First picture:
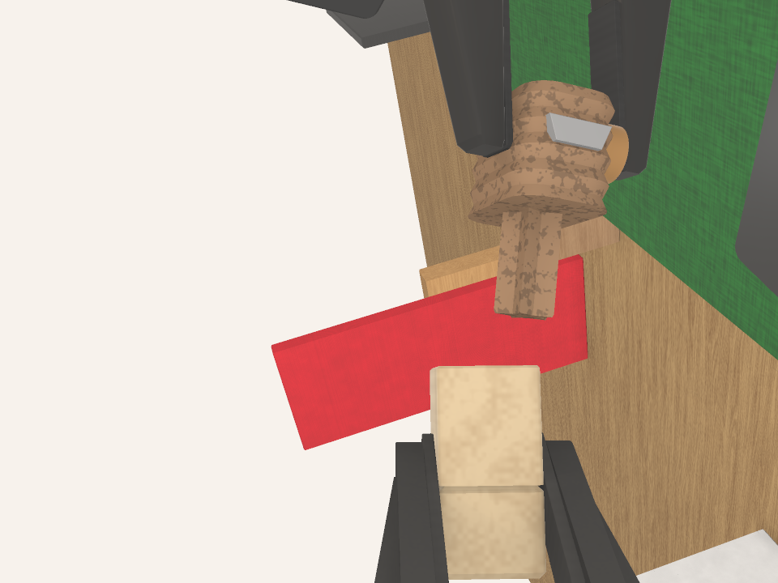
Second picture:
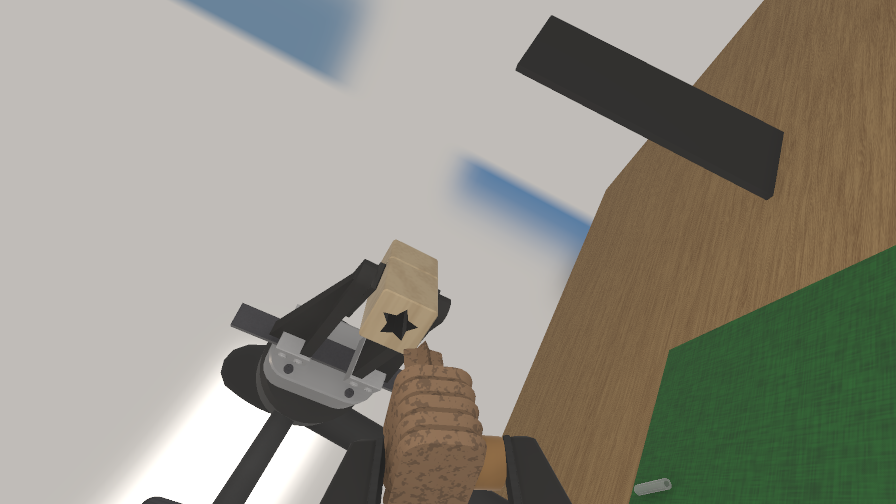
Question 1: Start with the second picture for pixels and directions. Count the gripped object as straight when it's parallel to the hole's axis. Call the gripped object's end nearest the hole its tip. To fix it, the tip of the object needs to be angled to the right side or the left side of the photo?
It needs to be angled to the right side.
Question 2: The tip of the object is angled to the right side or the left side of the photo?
It is angled to the left side.
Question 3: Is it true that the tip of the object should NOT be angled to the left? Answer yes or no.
yes
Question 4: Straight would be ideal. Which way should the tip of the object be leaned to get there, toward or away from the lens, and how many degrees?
Away from the lens, 3°
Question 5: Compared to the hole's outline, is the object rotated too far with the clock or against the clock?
against
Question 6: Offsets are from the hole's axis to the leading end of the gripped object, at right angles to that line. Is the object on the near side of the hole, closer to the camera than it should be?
No
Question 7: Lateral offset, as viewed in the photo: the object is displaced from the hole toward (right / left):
Right
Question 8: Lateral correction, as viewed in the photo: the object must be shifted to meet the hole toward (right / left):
Left
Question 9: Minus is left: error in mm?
7.3 mm
